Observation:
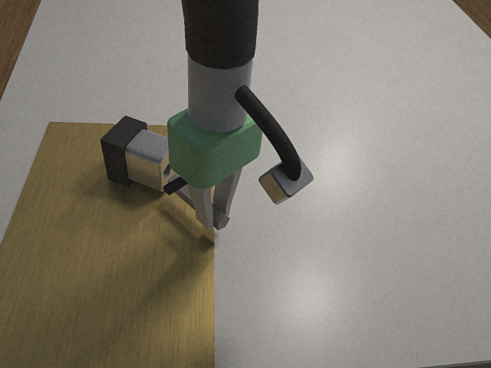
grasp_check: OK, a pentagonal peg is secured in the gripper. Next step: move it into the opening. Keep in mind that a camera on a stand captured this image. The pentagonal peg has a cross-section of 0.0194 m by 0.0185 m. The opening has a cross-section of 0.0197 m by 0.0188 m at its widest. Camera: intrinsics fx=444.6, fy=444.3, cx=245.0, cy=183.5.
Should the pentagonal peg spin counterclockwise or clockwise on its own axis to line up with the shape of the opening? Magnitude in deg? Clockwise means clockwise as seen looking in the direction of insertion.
Can't tell exactly from this view: probably between 6° clockwise and 23° counterclockwise. I'd look again from closer, or from another side.
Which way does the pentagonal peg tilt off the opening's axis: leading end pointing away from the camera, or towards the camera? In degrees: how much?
14° away
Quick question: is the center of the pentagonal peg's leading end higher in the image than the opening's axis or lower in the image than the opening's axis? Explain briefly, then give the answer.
Leading end at (173, 180), opening at (167, 171)
Gap along the axis ≈ 11.2 mm
Pushed straight in, it lands at (165, 177)
Its miss has a component of 6.3 px down in the image
Scale that way ≈ 0.84 px/mm
Offset = 6.3 / 0.84 = 7.5 mm
=> lower
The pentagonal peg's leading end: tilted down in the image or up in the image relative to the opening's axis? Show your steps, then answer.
Leading end at (173, 180)
50 mm back along its center line: (201, 204)
If it were straight, that would be at (211, 194)
The difference has a component of 12.3 px down in the image
At about 0.87 px/mm, that's 12.3 / 0.87 = 14.1 mm
Its back end leans asin(14.1 / 50) = 16° that way, so its leading end points up in the image
=> up
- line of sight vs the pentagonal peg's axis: 57°
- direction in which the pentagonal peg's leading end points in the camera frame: [-0.71, -0.55, 0.44]
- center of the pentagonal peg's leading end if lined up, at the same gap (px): (175, 174)
